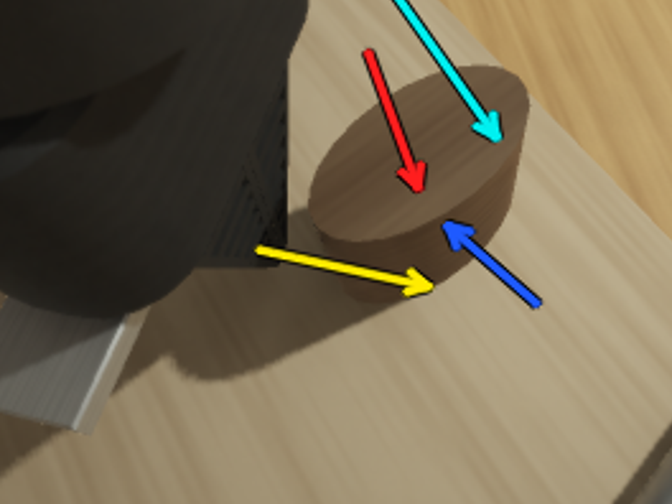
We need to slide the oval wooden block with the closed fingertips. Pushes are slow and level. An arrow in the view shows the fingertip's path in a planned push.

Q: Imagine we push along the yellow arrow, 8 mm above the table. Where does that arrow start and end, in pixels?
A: From [259, 250] to [428, 286]

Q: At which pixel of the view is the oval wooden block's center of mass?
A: [426, 189]

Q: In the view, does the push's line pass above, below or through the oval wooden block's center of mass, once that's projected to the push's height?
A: Below it

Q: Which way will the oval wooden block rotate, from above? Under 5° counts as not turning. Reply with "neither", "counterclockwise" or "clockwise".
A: counterclockwise
